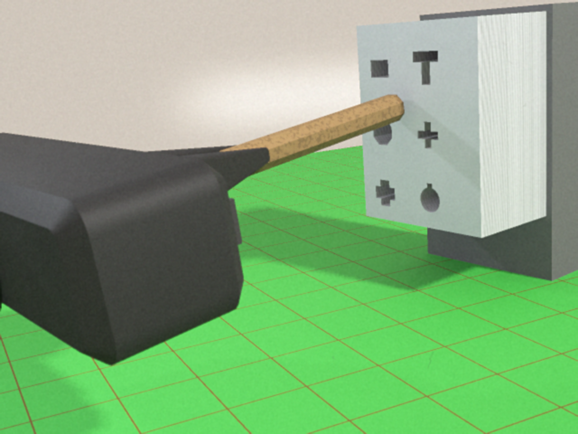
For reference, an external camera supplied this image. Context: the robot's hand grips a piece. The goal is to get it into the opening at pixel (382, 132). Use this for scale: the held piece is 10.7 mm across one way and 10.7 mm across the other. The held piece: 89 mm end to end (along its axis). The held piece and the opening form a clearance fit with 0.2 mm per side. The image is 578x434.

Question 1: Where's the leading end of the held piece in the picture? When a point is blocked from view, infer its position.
(395, 107)
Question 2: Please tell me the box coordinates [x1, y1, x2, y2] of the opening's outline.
[373, 118, 392, 145]
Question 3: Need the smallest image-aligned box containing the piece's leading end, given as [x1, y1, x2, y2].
[386, 95, 404, 118]
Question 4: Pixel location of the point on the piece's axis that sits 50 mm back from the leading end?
(307, 138)
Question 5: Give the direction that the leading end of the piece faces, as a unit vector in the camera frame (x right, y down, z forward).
[0.73, -0.31, 0.60]
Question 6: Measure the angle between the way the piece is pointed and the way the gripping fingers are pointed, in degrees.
3 deg
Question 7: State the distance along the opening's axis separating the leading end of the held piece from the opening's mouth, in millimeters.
2.3 mm
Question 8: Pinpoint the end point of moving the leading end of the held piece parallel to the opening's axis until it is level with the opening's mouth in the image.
(399, 106)
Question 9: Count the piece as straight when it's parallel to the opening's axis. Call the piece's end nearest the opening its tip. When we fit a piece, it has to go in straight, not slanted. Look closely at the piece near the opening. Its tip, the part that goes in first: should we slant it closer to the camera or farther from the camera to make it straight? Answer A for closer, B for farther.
A
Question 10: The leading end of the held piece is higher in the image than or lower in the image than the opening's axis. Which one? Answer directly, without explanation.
Higher
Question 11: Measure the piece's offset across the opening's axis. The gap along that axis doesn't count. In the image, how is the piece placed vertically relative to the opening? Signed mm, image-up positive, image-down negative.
+9.3 mm
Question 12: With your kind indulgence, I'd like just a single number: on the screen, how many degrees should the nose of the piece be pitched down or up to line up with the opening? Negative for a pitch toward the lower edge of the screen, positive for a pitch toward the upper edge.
-7°
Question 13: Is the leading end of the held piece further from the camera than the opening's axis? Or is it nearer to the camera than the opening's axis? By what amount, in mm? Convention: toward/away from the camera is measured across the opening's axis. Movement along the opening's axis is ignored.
Nearer, 12.0 mm
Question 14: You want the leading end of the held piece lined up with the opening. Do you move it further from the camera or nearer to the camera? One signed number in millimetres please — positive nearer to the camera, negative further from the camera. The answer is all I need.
-12.0
